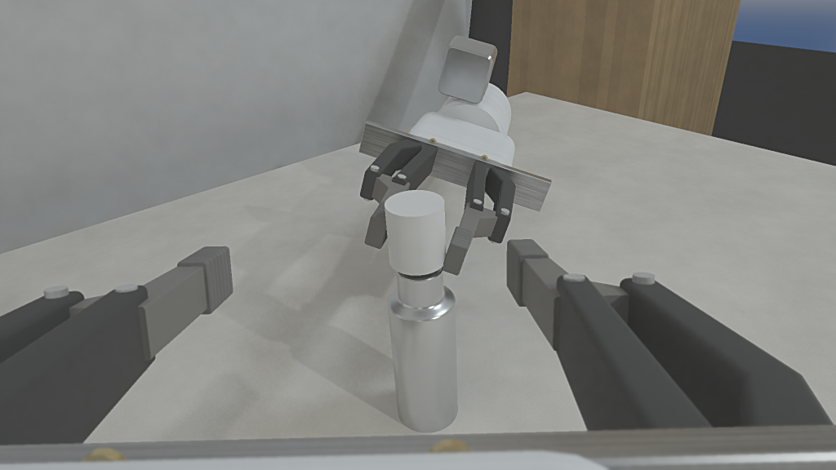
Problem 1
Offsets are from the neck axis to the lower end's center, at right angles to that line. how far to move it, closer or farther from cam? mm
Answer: farther, 2.2 mm
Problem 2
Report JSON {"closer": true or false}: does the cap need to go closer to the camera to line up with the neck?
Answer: {"closer": false}
